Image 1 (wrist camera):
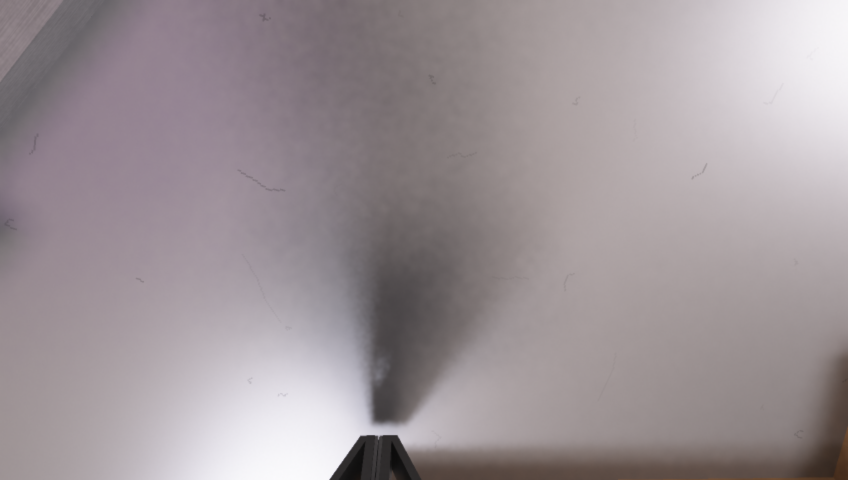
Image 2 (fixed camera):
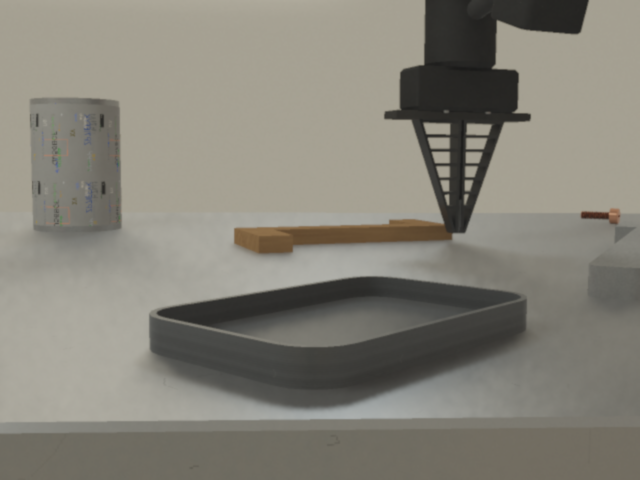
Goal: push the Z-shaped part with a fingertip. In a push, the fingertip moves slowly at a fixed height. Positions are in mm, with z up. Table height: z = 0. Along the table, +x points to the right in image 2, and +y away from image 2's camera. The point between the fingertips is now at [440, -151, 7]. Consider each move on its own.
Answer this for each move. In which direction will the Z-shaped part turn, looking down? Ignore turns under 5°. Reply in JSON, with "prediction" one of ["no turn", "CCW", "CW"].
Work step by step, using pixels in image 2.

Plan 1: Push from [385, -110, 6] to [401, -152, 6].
Center of mass: [346, 234]
Path: [378, 229] to [402, 234]
Looking along the push, its line passes 38 mm left of the center of mass.
Pushing on the left turns it clockwise.
Answer: {"prediction": "CW"}

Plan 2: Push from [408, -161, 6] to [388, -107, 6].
Center of mass: [346, 234]
Path: [414, 235] to [381, 228]
Looking along the push, its line passes 42 mm right of the center of mass.
Pushing on the right turns it counterclockwise.
Answer: {"prediction": "CCW"}

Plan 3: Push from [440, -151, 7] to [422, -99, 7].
Center of mass: [346, 234]
Path: [456, 232] to [422, 226]
Looking along the push, its line passes 76 mm right of the center of mass.
Pushing on the right turns it counterclockwise.
Answer: {"prediction": "CCW"}
